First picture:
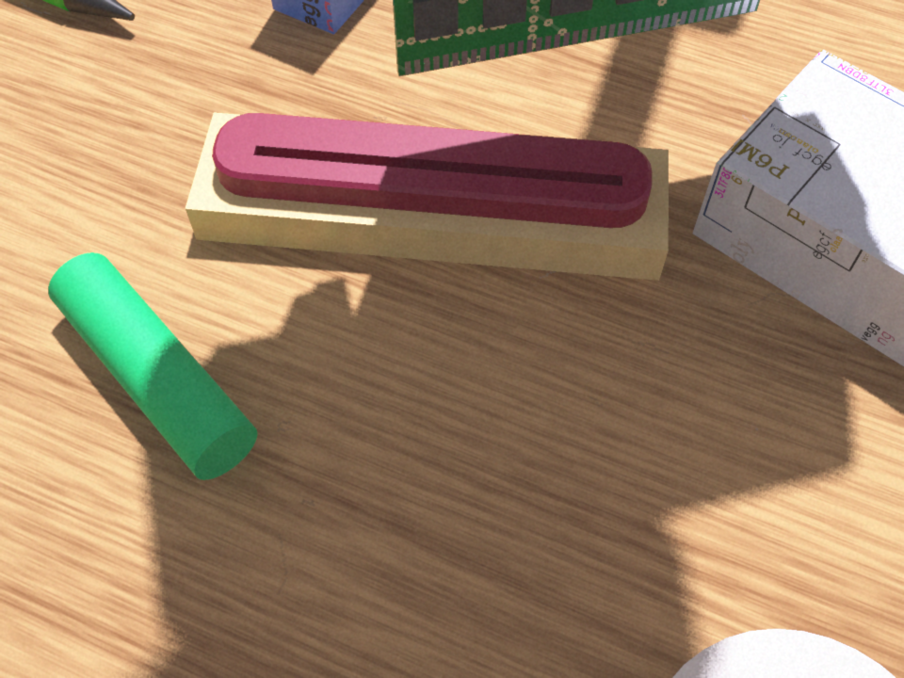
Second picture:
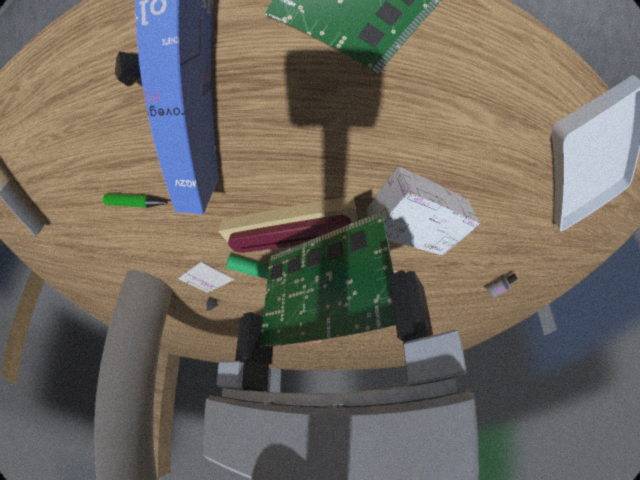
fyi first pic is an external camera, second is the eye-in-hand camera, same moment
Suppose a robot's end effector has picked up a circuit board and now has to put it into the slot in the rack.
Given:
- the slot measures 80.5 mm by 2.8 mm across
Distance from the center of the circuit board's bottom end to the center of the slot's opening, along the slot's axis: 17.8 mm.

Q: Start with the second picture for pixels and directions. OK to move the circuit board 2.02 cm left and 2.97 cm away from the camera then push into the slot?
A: Not yet. Turn the circuit board 20° clockwise, as seen from its back end. Then make that move, and guide it straight in.
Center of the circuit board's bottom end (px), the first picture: (580, 41)
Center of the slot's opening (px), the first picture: (436, 165)
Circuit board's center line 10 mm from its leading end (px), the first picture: (585, 4)
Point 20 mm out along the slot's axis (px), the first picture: (435, 100)
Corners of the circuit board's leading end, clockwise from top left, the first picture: (405, 70), (746, 8), (749, 13), (407, 76)
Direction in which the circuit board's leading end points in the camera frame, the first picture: [0.00, 0.51, 0.86]
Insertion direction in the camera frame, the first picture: [0.00, 0.51, 0.86]
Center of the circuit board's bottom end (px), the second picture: (320, 236)
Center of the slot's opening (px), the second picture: (289, 241)
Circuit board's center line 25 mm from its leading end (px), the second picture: (320, 273)
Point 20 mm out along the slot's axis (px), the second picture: (287, 264)
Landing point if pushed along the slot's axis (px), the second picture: (319, 214)
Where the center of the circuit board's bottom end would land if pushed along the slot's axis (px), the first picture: (572, 100)
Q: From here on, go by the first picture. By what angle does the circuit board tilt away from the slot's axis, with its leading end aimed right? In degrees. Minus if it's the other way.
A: 0
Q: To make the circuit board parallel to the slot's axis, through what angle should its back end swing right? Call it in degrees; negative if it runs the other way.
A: 0
